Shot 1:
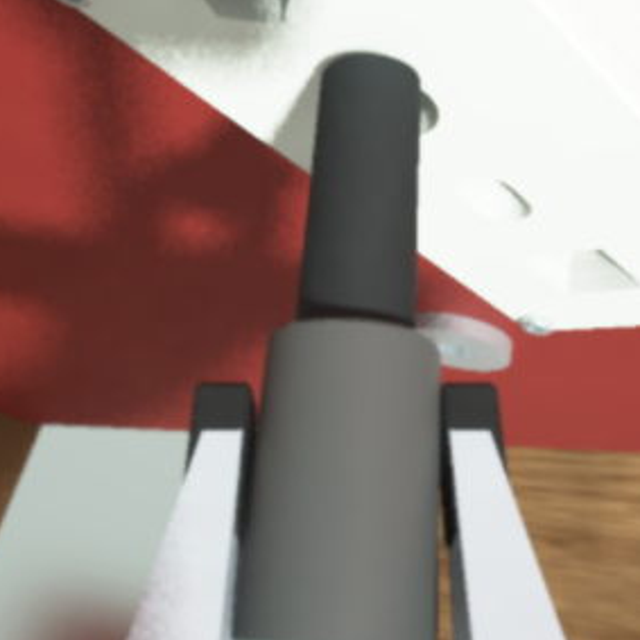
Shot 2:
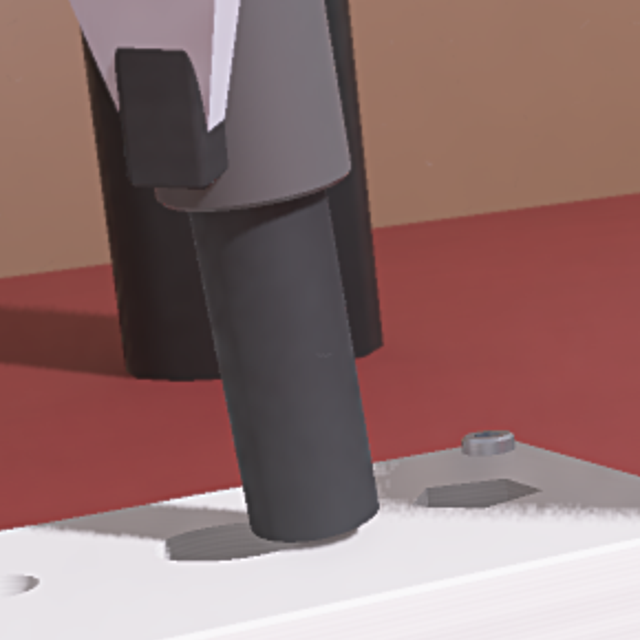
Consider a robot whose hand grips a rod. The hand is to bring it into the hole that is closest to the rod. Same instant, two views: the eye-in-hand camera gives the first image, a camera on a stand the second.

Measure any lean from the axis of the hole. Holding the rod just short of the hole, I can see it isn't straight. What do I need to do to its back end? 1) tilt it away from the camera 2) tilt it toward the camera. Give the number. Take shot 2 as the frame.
1
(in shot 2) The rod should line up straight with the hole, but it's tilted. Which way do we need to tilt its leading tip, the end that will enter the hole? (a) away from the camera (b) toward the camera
b
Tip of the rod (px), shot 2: (315,515)
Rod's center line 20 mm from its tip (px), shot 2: (281,332)
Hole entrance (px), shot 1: (382,106)
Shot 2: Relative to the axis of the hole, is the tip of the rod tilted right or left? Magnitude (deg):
4° right
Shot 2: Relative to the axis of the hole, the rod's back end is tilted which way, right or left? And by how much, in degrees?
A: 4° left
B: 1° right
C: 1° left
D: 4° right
A
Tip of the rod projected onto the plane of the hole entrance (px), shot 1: (374,69)
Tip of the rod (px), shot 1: (371,82)
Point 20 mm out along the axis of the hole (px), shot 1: (350,233)
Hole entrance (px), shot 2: (233,541)
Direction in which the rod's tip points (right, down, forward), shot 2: [0.13, 0.92, 0.37]
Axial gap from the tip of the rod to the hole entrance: 2.2 mm
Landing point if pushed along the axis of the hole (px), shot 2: (317,536)
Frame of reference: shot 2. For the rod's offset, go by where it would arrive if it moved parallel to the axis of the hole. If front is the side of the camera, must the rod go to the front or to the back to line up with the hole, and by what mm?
To the back, 2.4 mm.
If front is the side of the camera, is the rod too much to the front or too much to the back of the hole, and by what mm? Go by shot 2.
Too much to the front, 2.4 mm.
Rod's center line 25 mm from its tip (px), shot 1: (359,259)
